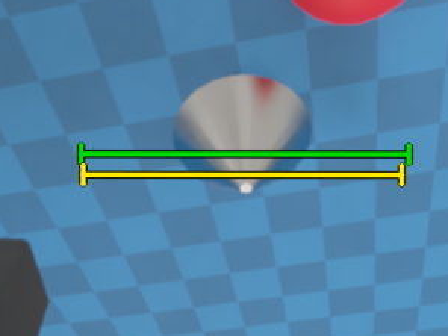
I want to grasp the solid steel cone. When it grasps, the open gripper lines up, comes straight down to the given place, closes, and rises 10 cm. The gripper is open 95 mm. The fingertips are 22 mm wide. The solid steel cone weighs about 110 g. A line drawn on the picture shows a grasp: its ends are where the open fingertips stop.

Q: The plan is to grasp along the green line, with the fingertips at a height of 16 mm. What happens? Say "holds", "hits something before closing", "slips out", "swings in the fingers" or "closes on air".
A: slips out
